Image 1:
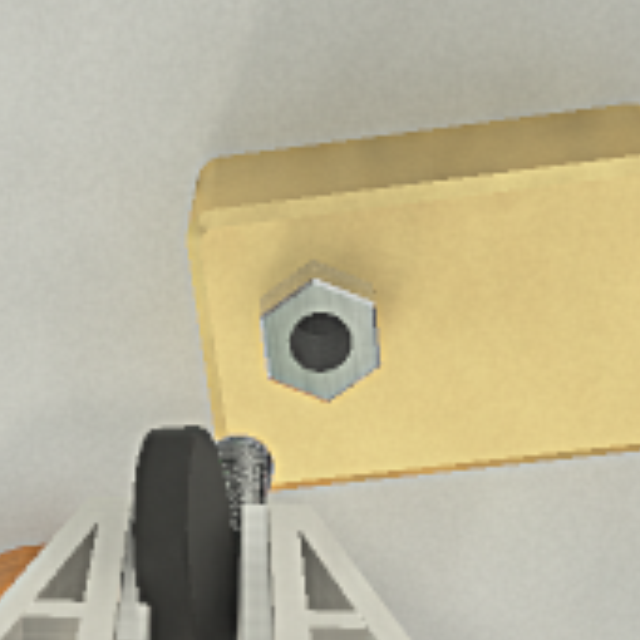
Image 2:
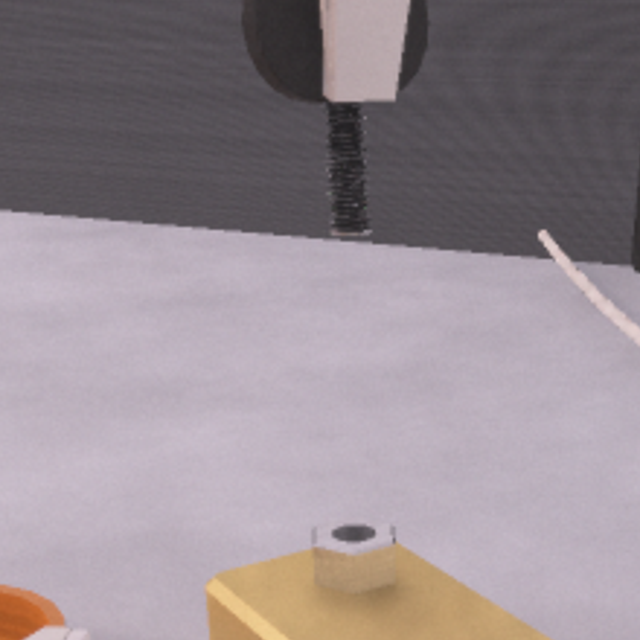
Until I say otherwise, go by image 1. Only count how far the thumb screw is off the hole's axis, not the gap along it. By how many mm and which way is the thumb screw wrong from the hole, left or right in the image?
7 mm left
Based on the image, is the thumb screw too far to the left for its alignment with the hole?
Yes
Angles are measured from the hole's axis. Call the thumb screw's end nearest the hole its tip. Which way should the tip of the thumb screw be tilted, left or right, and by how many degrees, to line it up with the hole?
Left, 5.7 degrees
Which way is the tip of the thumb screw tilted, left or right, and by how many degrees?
Right, 5.7 degrees
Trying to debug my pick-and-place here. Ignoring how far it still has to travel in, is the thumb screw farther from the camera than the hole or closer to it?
Closer
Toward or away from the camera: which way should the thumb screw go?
Away from the camera
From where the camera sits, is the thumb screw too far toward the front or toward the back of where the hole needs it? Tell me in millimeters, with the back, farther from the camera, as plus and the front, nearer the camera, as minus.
-4 mm
